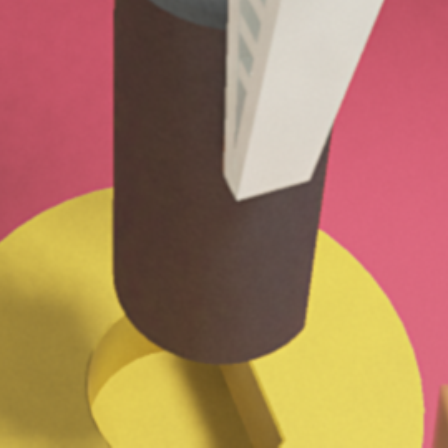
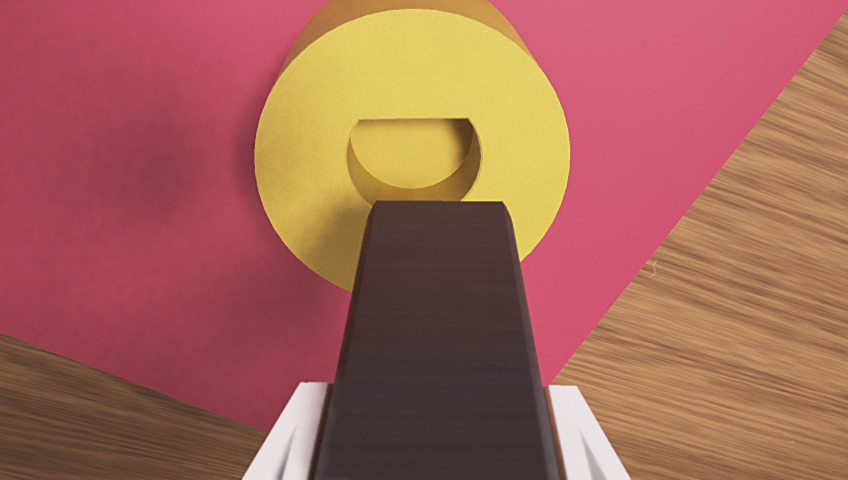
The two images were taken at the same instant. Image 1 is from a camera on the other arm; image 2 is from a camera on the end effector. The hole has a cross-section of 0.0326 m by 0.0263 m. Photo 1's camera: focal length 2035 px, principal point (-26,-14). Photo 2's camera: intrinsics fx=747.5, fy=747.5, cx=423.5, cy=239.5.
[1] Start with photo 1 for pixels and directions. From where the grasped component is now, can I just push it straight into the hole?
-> No. Swing the grasped component's rear end 3° nearer to the camera, pivoting on its tip. Move the grasped component 0.002 m to the left and 0.003 m further from the camera. Then guide it straight in.
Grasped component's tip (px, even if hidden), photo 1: (216,278)
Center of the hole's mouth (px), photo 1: (192,385)
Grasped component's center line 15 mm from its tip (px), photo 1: (220,217)
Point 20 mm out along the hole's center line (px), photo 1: (199,323)
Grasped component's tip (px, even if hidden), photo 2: (439,236)
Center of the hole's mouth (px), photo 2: (413,159)
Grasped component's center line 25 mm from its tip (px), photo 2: (438,307)
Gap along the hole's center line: 0.040 m
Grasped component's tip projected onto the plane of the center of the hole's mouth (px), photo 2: (429,159)
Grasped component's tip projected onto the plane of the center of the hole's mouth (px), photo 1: (199,406)
